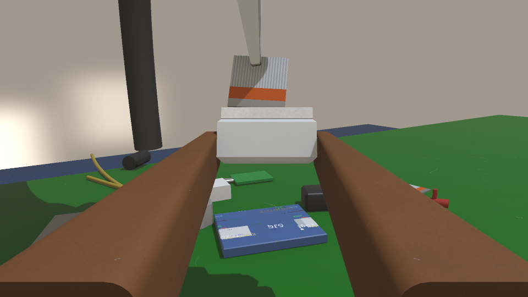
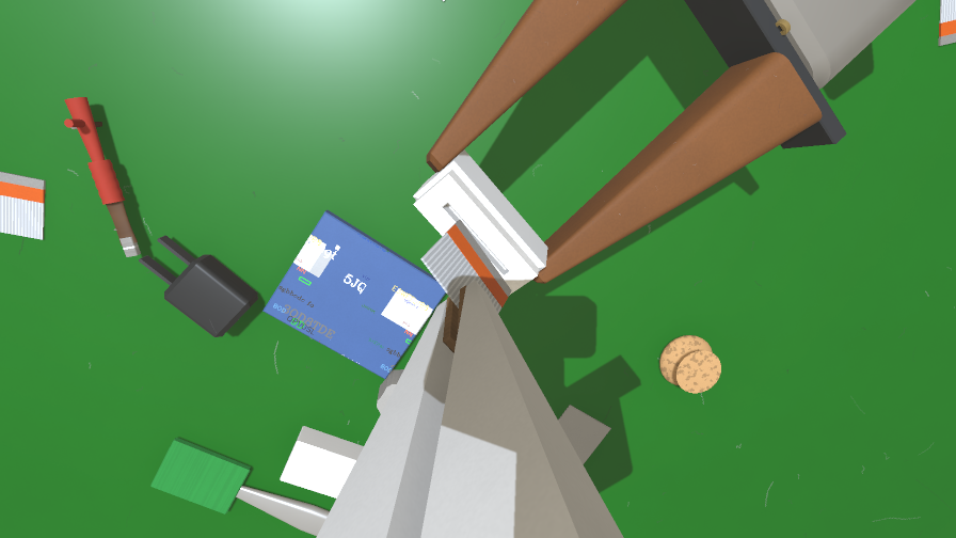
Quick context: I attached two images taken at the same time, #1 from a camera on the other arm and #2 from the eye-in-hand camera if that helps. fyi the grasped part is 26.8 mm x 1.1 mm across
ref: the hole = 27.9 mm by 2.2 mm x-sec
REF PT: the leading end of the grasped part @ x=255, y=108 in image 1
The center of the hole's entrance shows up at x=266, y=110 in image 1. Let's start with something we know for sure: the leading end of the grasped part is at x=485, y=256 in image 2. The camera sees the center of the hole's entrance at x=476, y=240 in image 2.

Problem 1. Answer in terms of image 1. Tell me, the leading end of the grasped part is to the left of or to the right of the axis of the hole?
left
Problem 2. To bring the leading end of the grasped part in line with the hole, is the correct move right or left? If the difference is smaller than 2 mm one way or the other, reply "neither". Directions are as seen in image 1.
right
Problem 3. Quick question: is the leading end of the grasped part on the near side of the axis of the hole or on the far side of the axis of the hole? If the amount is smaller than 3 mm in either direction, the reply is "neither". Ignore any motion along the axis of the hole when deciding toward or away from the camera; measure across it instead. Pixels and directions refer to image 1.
neither
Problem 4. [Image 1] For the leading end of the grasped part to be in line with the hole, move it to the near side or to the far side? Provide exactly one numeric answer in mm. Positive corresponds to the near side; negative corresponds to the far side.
1
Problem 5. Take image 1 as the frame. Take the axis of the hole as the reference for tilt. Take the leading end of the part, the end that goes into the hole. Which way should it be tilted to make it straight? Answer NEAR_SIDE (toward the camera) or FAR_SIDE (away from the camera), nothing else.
FAR_SIDE
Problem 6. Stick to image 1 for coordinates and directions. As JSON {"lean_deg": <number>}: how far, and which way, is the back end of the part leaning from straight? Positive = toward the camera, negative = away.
{"lean_deg": -8}
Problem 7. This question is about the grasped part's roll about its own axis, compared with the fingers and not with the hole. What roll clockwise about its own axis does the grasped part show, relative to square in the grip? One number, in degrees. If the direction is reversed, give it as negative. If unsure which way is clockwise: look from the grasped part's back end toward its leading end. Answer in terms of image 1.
1
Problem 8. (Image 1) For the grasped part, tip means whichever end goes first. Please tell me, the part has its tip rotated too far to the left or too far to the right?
Too far to the left.
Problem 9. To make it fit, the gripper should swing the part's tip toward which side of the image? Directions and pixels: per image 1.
Right
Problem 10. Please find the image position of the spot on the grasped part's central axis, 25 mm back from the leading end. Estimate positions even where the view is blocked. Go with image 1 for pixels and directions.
x=260, y=59
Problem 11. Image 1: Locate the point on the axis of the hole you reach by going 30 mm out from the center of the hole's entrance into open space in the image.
x=266, y=48
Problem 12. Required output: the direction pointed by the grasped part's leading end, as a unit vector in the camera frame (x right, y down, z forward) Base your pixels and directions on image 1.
[-0.09, 0.96, -0.27]
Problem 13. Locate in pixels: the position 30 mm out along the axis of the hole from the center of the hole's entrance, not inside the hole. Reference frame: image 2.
x=456, y=287
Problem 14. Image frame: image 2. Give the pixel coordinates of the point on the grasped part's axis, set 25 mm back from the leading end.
x=455, y=297
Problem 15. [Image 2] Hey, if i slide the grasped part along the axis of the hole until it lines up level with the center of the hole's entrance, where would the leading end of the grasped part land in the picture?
x=485, y=254
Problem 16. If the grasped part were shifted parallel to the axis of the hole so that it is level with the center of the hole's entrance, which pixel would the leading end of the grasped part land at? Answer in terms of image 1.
x=255, y=111
